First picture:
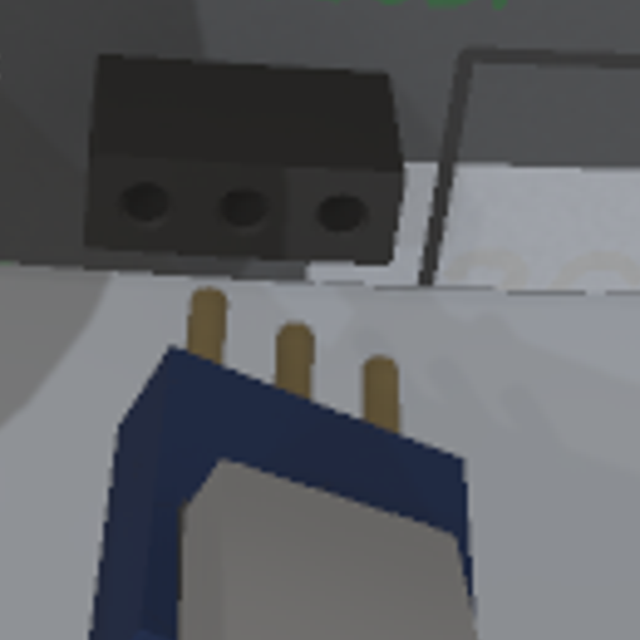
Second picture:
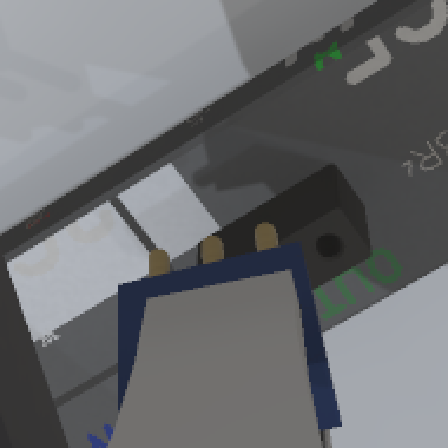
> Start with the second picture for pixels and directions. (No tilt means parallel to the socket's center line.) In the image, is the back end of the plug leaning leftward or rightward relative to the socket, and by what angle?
Rightward, 3.8°

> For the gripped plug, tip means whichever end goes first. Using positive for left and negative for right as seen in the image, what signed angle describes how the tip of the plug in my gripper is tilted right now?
3.8°

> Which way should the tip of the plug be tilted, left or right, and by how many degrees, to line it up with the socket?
Right, 3.8 degrees

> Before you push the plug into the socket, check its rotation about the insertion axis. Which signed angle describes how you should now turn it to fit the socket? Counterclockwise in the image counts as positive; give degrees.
+20.7°

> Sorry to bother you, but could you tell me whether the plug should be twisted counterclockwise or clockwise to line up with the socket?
Counterclockwise

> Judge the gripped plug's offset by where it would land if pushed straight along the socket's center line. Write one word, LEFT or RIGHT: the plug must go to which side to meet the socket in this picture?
RIGHT

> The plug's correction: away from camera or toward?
Away from the camera.

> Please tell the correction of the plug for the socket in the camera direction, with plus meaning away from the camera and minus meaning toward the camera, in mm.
+4.0 mm

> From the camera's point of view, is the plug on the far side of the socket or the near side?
The near side
